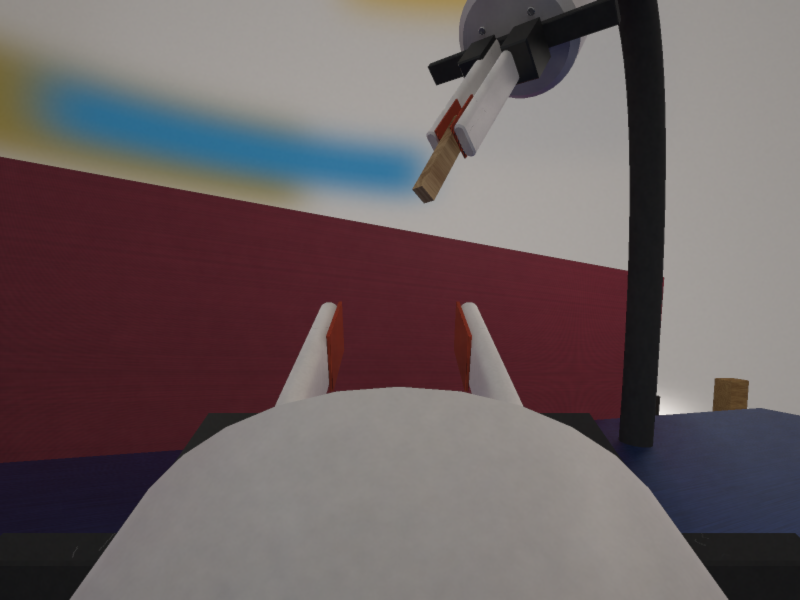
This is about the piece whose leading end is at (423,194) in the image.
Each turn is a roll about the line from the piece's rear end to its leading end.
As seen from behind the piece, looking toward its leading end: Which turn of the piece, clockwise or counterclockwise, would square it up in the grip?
counterclockwise

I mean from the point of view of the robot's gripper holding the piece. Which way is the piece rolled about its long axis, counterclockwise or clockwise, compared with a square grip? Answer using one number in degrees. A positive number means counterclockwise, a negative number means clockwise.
-9
